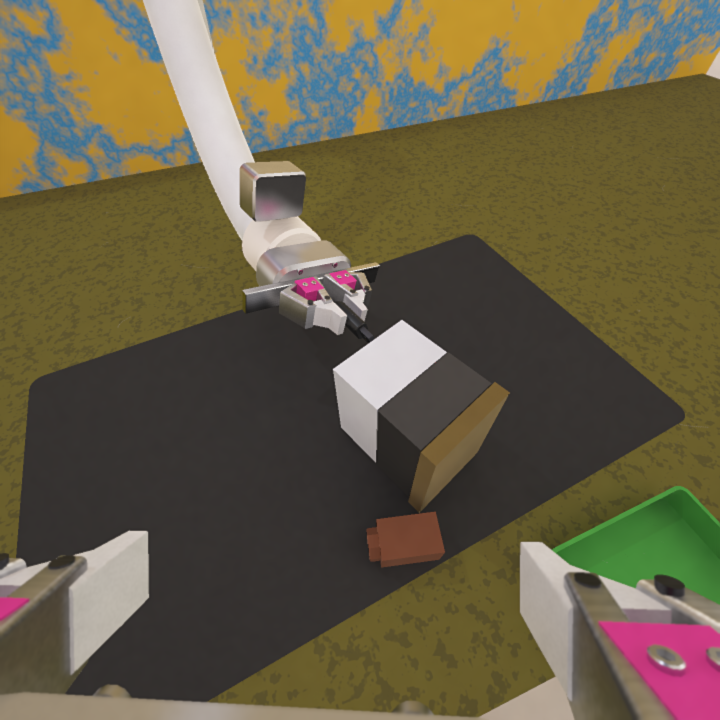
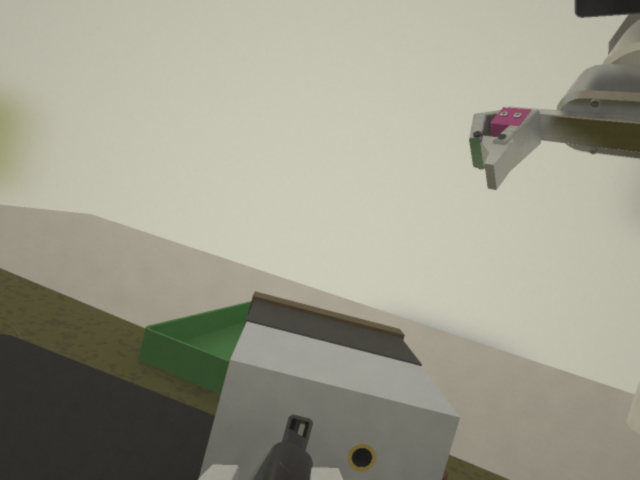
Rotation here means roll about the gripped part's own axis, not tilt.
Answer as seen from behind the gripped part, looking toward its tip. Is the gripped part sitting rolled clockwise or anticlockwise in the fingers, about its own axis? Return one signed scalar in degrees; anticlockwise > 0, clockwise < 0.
-31
